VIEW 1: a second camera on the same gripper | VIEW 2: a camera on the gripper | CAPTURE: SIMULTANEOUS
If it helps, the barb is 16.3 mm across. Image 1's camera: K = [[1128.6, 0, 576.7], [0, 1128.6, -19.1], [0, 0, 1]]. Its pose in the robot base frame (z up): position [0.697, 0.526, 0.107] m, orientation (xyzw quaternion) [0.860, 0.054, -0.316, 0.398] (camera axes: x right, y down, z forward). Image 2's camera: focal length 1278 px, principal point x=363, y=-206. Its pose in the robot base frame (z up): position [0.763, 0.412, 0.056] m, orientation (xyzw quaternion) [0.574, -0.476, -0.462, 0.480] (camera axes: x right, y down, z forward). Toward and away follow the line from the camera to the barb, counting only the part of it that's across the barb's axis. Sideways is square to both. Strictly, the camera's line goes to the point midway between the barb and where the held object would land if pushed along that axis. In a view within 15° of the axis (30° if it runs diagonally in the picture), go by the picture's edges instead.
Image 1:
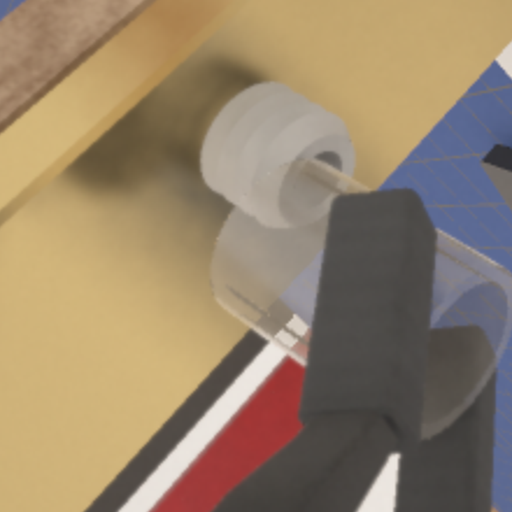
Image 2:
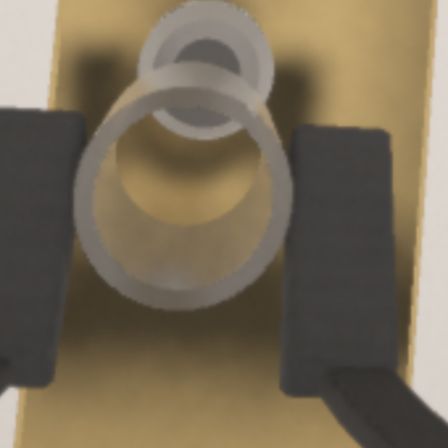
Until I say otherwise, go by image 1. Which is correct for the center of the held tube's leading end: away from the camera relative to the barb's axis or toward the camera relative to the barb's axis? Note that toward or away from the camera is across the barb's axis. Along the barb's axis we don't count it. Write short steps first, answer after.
Leading end at x=278, y=235, barb at x=318, y=180
Gap along the axis ≈ 2.4 mm
Pushed straight on, it lands at x=265, y=226
Its miss has a component of 16.4 px toward the camera
Scale that way ≈ 4.86 px/mm
Offset = 16.4 / 4.86 = 3.4 mm
=> toward

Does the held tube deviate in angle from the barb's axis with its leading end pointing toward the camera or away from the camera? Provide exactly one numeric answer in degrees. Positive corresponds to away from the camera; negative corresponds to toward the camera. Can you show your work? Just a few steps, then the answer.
If it were straight, the held tube would be seen about 53° from end-on
It's seen about 53° from end-on
Its tail end leans 53 - 53 = 0°
=> 0

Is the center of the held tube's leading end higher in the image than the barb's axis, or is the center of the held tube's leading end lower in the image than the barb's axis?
lower
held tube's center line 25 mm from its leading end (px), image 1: x=430, y=334
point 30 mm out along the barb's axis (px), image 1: x=496, y=294
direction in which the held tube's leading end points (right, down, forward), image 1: [-0.81, -0.33, 0.49]
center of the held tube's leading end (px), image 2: x=188, y=150
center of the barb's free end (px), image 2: x=206, y=73
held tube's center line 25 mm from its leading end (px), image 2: x=184, y=189
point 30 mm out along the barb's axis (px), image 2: x=205, y=108
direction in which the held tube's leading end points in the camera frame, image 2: [-0.12, 0.13, 0.99]
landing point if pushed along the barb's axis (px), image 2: x=189, y=147
